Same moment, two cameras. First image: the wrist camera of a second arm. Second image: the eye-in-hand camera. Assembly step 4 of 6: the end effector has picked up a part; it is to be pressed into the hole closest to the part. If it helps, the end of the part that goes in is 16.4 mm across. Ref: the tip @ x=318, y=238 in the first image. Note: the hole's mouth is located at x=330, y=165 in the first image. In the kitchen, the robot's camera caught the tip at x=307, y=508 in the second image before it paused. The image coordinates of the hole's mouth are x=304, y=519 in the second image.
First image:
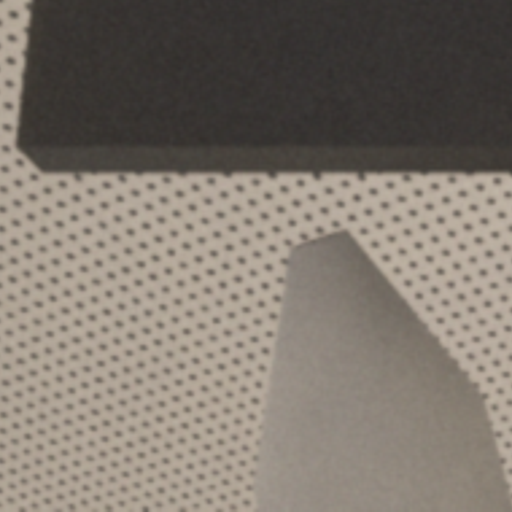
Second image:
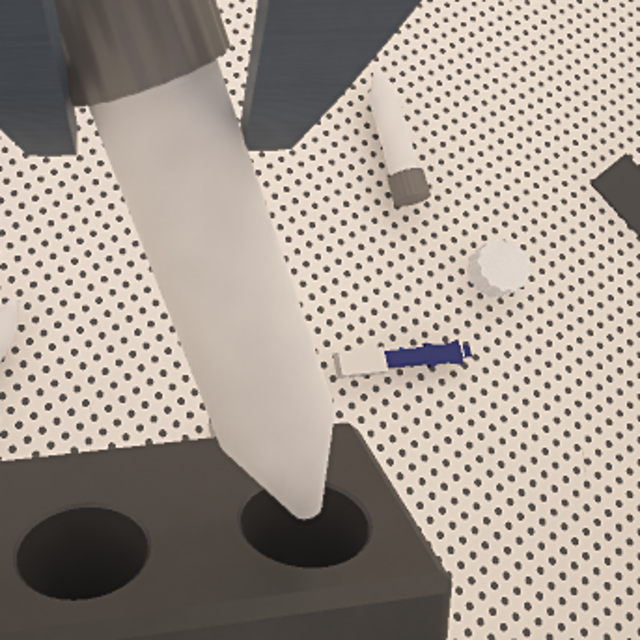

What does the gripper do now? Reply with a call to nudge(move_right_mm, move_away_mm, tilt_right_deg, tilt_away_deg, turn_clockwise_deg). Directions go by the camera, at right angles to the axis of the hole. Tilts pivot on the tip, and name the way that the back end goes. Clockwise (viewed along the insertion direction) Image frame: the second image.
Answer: nudge(-0.4, 4.0, 18, 2, 0)
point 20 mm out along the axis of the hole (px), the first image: x=312, y=442
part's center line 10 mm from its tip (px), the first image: x=354, y=374
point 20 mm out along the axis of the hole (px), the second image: x=307, y=400
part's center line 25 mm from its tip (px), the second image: x=252, y=358
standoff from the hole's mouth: 5 mm
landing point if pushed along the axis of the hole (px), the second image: x=306, y=538
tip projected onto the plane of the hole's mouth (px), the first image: x=323, y=168

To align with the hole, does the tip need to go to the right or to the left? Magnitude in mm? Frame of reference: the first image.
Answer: 0 mm

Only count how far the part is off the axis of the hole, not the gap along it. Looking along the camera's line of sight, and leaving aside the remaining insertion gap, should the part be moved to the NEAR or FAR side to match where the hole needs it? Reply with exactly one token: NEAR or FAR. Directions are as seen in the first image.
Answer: FAR

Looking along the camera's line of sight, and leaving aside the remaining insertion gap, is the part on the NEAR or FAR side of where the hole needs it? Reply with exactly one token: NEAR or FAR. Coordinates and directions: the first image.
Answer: NEAR
